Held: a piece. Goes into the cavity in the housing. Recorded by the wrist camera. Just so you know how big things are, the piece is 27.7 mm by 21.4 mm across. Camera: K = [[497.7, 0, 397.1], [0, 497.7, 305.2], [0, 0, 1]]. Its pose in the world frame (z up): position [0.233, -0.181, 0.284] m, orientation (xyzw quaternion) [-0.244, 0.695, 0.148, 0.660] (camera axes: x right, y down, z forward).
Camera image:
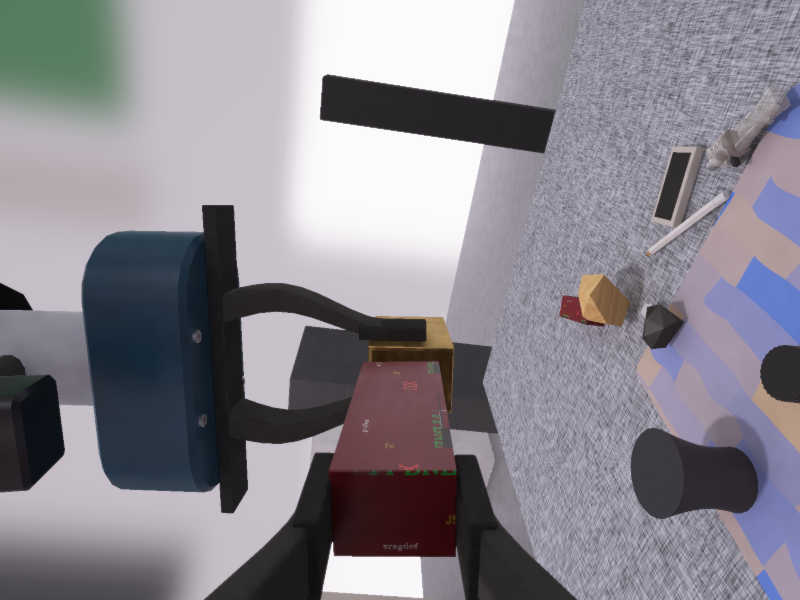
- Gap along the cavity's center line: 9 mm
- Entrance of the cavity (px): (410, 380)
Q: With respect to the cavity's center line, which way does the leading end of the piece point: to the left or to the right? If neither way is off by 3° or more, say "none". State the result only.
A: none
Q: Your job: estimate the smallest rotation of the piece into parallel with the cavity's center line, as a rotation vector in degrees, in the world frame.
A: [0, -1, 0]
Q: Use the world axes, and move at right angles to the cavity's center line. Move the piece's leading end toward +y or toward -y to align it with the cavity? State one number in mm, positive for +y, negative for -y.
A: -1
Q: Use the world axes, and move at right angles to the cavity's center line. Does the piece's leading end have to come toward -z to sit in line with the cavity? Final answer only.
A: Yes
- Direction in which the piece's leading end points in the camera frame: [0.03, -0.20, 0.98]
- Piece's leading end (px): (401, 388)
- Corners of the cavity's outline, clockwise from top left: (371, 350), (450, 351), (447, 409), (371, 408)
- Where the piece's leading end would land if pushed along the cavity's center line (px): (401, 380)
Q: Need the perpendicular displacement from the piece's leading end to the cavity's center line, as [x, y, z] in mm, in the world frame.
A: [0.0, -0.7, -3.3]
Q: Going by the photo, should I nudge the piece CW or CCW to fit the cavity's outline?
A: Nudge it 2° CW.
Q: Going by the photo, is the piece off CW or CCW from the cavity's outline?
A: It's off 2° CCW.
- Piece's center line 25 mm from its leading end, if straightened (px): (401, 416)
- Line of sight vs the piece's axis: 21°
